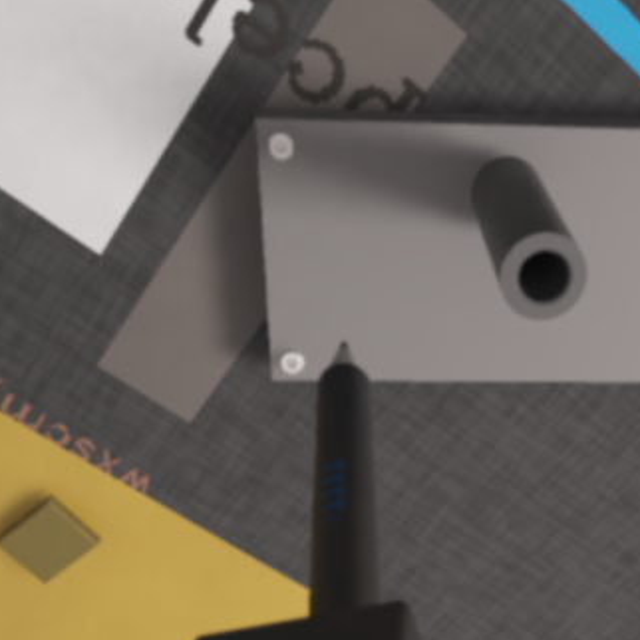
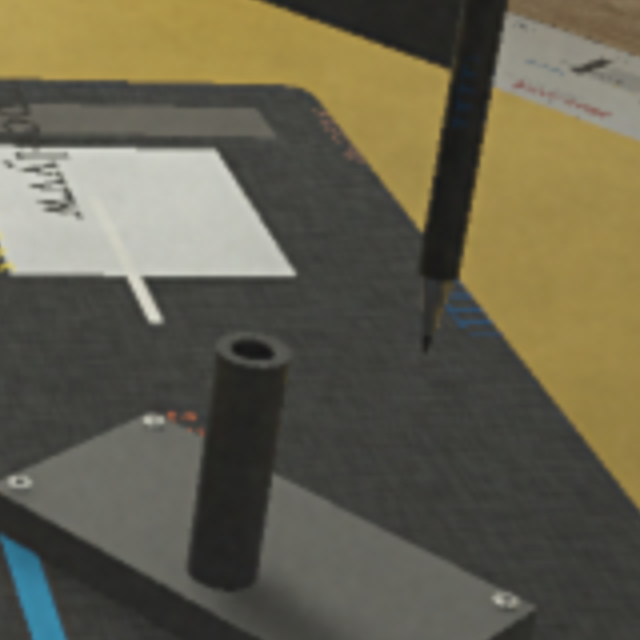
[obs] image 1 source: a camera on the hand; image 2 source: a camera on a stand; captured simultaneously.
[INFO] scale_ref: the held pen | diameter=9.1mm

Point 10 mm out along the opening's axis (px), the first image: [551, 295]
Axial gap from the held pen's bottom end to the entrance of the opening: 12.2 mm
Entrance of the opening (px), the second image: [253, 349]
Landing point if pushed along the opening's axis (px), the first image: [343, 319]
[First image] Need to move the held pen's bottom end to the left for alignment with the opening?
No
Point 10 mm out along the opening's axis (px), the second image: [259, 310]
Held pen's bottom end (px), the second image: [424, 354]
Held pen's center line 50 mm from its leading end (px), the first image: [344, 472]
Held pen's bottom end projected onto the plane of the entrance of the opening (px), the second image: [415, 403]
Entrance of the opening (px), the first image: [543, 277]
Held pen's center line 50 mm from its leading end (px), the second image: [461, 142]
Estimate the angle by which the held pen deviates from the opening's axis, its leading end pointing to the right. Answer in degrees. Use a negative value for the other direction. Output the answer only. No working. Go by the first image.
0
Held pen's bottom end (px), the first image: [343, 343]
